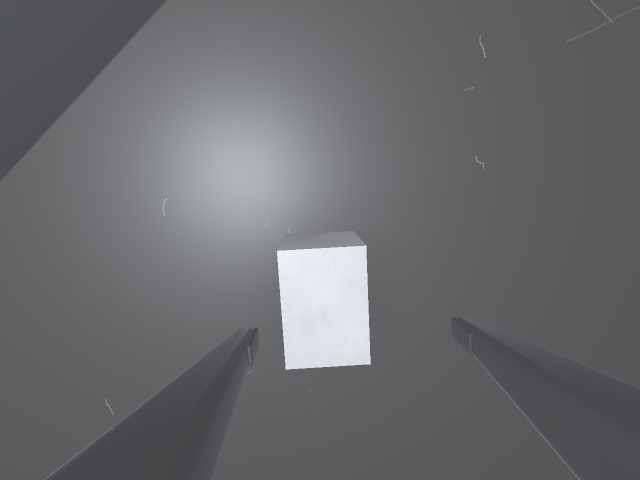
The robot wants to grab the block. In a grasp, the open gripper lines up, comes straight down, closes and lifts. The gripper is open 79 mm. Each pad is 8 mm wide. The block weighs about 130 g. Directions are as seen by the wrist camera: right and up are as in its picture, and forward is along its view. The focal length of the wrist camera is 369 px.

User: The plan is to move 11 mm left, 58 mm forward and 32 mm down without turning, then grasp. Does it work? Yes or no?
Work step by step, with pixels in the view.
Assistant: Open fingertips: [256, 366] and [395, 358]
Their height above the table: 31 mm
Way in: clear.
Between the pads: nothing. They close 5 mm to the side of it.
Answer: No

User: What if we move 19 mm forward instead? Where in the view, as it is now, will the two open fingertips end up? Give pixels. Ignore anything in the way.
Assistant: [265, 325] and [436, 316]

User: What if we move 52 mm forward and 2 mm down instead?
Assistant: [274, 315] and [417, 307]

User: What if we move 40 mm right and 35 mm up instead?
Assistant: [356, 250] and [548, 240]

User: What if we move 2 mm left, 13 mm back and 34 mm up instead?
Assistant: [246, 253] and [456, 242]
